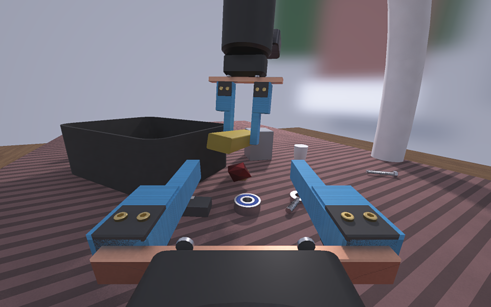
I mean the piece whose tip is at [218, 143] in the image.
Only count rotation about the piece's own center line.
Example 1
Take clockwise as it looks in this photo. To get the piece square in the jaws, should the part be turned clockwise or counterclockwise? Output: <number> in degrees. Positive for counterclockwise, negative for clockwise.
7
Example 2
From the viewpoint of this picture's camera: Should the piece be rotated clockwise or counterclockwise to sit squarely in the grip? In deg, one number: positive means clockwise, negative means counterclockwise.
-7
